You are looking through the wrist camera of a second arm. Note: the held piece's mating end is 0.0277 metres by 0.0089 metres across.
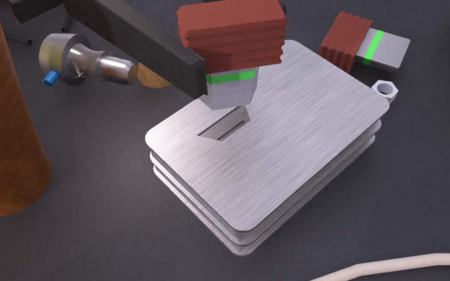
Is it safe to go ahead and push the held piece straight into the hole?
No. Turn the held piece 30° counterclockwise, as seen from its top. Then push it straight in.
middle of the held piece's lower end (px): (228, 100)
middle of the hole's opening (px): (228, 124)
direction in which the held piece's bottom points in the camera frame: [-0.01, 0.56, 0.83]
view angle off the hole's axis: 40°
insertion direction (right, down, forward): [0.02, 0.57, 0.82]
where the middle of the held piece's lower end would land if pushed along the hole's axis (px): (229, 124)
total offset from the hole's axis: 0 mm
